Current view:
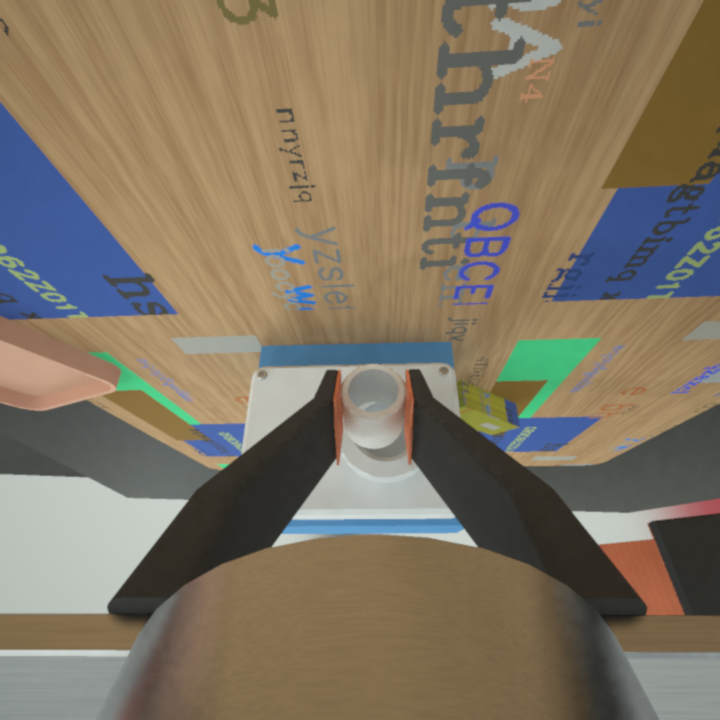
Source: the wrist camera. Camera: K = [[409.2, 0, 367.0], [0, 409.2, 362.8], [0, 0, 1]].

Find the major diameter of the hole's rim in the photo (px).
59 px
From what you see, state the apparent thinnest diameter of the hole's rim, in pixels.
57 px
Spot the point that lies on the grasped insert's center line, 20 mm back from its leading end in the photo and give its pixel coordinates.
[373, 393]
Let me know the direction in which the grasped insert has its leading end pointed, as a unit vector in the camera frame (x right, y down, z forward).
[0.01, 0.59, 0.81]
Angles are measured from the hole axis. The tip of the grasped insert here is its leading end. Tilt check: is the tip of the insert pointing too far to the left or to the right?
left
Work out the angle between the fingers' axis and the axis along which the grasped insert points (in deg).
60.4°
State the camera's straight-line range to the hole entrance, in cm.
16.6 cm
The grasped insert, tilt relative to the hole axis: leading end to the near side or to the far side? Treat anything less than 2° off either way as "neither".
Near side
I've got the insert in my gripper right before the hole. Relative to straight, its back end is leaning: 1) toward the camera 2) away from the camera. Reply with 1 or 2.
2
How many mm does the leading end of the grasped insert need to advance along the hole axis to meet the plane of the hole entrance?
12.2 mm
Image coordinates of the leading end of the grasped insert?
[373, 421]
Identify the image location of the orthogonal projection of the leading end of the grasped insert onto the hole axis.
[385, 416]
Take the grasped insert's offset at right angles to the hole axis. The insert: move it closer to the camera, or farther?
Farther
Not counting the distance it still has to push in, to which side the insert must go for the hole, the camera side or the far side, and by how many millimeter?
To the far side, 1.6 mm.
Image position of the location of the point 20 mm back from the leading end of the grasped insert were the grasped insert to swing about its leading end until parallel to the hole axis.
[371, 401]
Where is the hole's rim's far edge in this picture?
[384, 399]
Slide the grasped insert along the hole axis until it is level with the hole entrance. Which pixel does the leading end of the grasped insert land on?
[374, 431]
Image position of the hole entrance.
[385, 426]
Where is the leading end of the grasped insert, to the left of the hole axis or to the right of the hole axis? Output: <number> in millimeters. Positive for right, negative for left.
-4.5
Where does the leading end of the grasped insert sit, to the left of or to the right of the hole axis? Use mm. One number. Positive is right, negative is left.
-4.5
